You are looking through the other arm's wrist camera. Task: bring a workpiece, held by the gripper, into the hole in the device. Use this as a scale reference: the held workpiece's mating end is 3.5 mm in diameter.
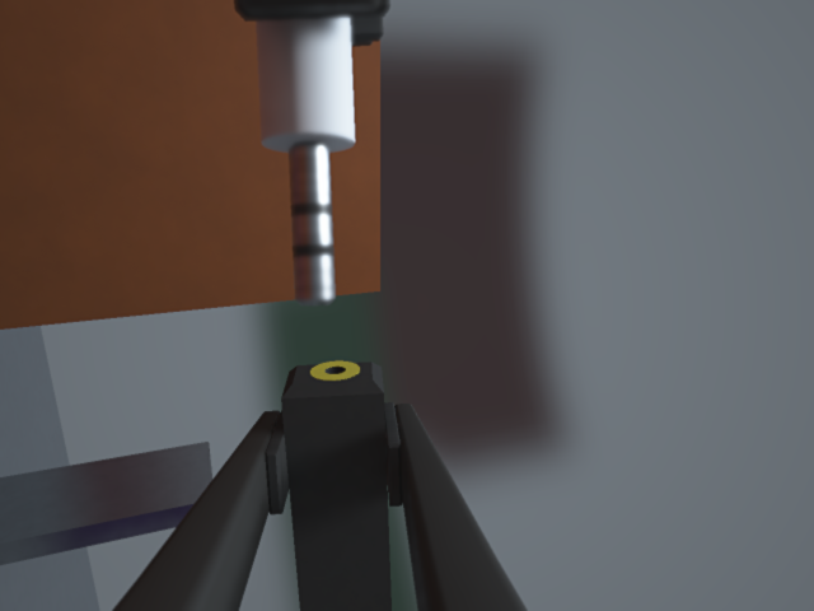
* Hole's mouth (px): [335, 370]
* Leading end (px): [315, 304]
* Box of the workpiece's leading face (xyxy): [301, 304, 329, 305]
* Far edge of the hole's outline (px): [334, 366]
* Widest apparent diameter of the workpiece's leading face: 28 px
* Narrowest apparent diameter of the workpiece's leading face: 1 px
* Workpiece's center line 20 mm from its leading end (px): [305, 73]
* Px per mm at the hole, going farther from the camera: 2.0
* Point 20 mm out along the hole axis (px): [329, 270]
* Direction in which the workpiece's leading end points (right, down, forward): [0.04, 1.00, 0.05]
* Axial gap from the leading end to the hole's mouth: 30 mm
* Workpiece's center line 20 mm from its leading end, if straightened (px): [298, 60]
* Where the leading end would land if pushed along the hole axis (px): [334, 583]
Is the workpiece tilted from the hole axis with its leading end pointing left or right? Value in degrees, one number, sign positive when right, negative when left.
-1
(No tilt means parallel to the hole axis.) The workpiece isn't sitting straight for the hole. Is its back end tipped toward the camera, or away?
Away
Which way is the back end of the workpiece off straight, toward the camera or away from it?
Away from the camera, by 13°.
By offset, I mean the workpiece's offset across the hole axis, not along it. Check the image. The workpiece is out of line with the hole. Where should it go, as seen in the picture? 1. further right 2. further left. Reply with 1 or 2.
1
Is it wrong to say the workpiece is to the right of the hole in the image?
Yes
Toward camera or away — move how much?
57 mm away from the camera.
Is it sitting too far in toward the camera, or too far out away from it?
Too far in toward the camera
